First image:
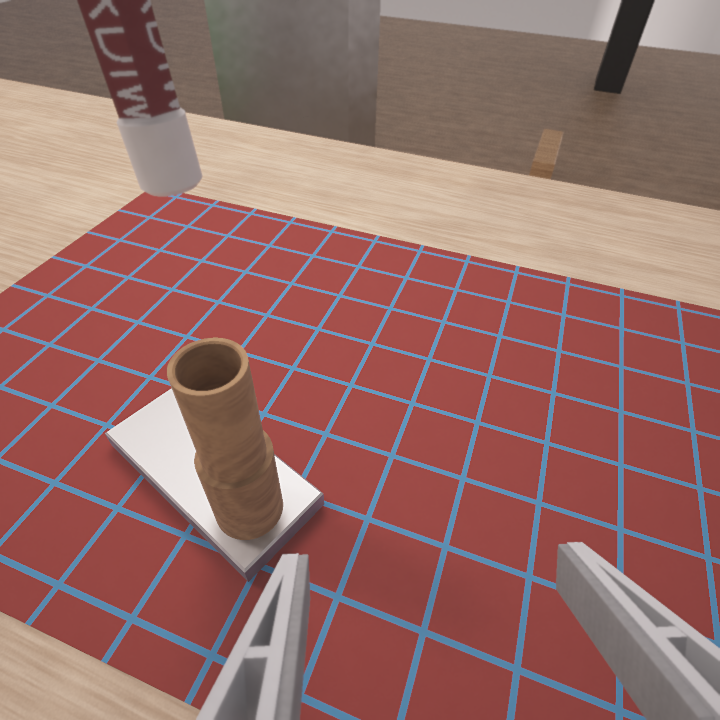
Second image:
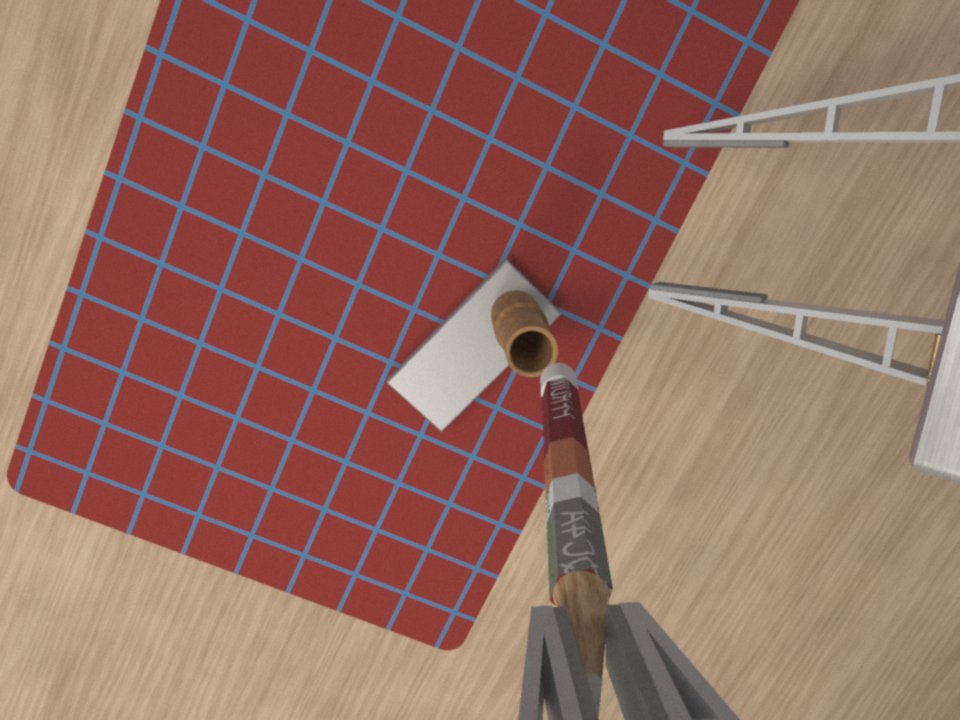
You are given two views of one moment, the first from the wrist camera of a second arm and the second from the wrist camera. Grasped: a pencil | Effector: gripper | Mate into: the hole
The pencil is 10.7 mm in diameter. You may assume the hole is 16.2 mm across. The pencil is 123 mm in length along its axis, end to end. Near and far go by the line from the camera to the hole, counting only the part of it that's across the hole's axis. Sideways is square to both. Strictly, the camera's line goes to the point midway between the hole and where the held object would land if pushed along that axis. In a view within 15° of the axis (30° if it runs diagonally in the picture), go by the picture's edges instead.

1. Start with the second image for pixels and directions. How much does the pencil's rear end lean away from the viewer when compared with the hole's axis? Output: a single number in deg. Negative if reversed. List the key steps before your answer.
If it were straight, the pencil would be seen about 19° from end-on
It's seen about 21° from end-on
Its rear end leans 21 - 19 = 2° away from the viewer, so its leading end points toward the viewer
Final answer: 2
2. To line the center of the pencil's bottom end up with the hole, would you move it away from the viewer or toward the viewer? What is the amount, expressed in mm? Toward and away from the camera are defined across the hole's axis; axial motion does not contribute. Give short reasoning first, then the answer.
The second image: leading end at [558, 378], hole at [531, 351]
The first image: leading end at [173, 186], hole at [208, 364]
Let g be the gap along the axis, d the offset away from the second image's camera, and s the offset to the right in the second image
s ≈ 4.2 mm
In the second image it looks 10.6 mm out along the axis: 0.27 g + 0.96 d - 0.03 s = 10.6
In the first image it looks 31.7 mm out along the axis: 0.71 g - 0.09 d - 0.69 s = 31.7
Solving: g = 48.4 mm, d = -2.4 mm
Final answer: 2.4 mm away
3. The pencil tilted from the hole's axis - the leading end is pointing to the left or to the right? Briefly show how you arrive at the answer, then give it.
Leading end at [558, 378]
50 mm back along its center line: [566, 454]
If it were straight, that would be at [589, 439]
The difference has a component of 27.8 px to the left
At about 4.31 px/mm, that's 27.8 / 4.31 = 6.5 mm
Its rear end leans asin(6.5 / 50) = 7° that way, so its leading end points to the right
Final answer: right
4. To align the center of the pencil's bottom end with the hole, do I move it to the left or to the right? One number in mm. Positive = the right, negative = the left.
-4.2
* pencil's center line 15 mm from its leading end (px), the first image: [143, 91]
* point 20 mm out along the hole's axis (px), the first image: [189, 302]
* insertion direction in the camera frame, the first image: [-0.02, 0.69, 0.72]
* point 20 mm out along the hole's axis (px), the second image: [537, 366]
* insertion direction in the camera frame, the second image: [-0.04, -0.24, 0.97]
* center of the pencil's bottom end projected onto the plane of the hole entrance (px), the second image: [539, 341]
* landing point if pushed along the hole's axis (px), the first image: [222, 372]
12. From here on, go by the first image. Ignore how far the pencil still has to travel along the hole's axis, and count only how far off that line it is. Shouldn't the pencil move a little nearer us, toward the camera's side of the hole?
No
